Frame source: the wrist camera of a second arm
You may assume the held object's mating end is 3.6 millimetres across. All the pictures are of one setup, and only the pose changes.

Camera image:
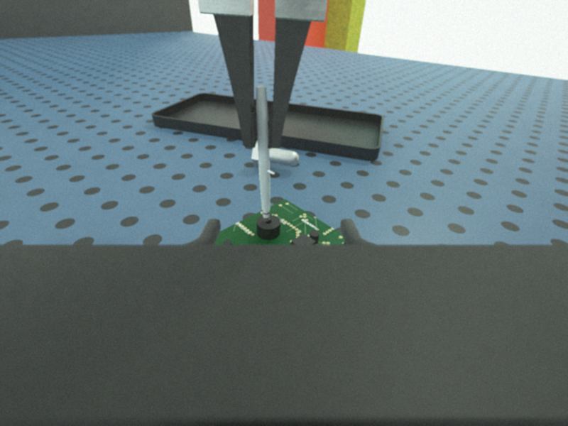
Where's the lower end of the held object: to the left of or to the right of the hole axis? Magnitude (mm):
Left, 1 mm

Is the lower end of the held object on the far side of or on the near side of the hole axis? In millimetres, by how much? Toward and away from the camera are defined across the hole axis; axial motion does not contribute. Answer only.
0 mm

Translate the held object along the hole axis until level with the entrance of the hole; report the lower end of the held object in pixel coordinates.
(266, 221)

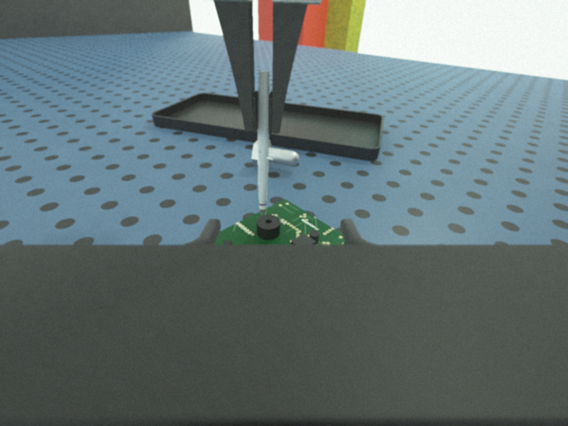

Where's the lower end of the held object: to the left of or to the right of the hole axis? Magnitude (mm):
Left, 3 mm

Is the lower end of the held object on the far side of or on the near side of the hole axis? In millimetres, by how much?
Far side, 1 mm

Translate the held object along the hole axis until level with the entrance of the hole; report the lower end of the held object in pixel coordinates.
(262, 220)

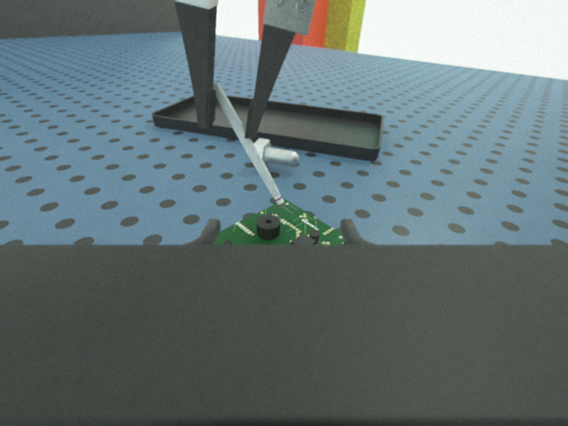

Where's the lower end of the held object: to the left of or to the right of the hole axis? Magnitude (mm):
Right, 8 mm

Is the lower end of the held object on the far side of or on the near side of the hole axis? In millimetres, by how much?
Far side, 2 mm

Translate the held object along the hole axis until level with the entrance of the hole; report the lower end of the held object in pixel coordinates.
(282, 219)
